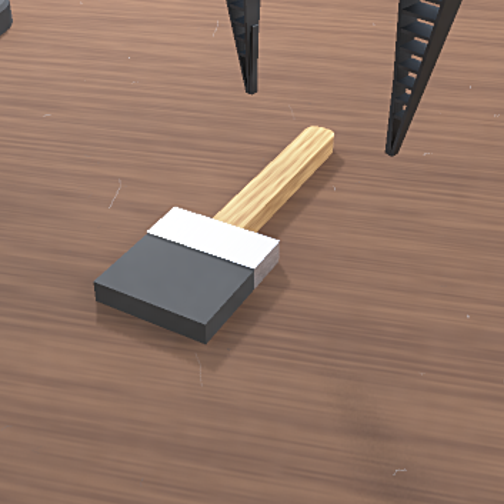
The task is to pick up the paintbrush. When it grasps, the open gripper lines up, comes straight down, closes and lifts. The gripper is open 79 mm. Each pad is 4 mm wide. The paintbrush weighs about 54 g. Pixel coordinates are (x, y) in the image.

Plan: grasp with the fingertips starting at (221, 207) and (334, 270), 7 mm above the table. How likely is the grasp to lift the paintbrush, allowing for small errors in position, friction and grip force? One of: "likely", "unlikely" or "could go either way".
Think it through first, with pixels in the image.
Way in: clear.
The fingers overlap it by 5 mm from their tips.
Width at the pads: 17 mm
Once gripped, the pads press on it head-on.
Weight: about 54 g
Center of mass: (224, 235), 17 mm horizontally from the middle of where it's gripped
The pads can hold that.
Answer: likely
